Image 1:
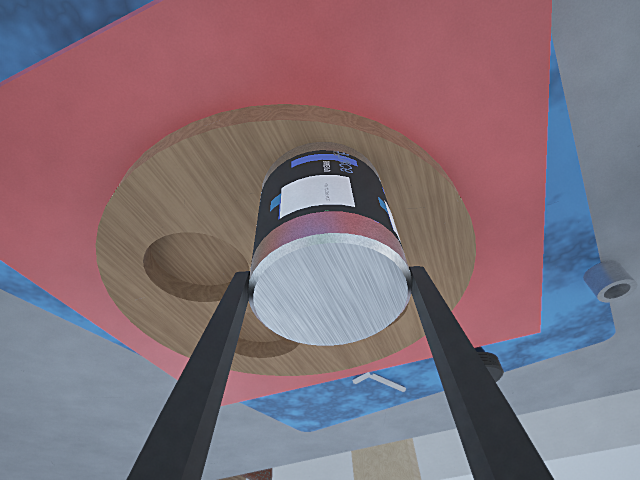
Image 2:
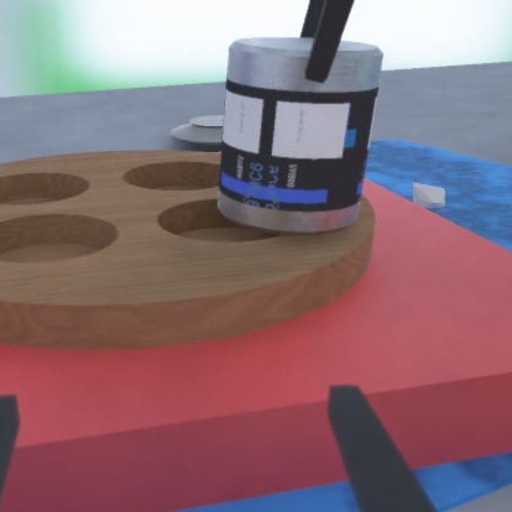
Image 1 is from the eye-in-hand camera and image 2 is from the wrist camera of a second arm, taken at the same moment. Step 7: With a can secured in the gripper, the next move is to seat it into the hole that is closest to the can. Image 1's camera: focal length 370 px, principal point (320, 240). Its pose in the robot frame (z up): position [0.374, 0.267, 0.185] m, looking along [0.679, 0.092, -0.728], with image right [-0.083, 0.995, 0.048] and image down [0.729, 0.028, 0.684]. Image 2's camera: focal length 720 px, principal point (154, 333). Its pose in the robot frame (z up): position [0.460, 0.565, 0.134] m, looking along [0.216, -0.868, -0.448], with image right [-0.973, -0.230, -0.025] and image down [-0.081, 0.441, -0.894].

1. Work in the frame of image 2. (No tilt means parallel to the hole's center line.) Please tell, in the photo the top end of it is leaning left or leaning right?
right
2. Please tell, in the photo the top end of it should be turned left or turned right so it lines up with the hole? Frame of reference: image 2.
left
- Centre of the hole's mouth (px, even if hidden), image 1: (321, 229)
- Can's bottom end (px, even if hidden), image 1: (321, 195)
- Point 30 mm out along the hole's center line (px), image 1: (325, 273)
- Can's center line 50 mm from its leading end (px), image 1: (328, 272)
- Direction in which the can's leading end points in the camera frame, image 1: [-0.05, -0.64, 0.76]
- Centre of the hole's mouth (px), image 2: (227, 218)
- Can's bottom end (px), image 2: (286, 214)
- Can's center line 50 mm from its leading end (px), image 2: (301, 82)
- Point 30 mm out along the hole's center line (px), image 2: (229, 143)
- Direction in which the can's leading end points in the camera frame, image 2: [-0.03, 0.89, 0.45]
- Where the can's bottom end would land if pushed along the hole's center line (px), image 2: (285, 219)
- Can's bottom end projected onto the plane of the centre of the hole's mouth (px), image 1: (321, 192)
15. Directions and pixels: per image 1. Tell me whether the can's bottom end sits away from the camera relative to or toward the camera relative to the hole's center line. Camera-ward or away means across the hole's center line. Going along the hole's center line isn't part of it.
Toward
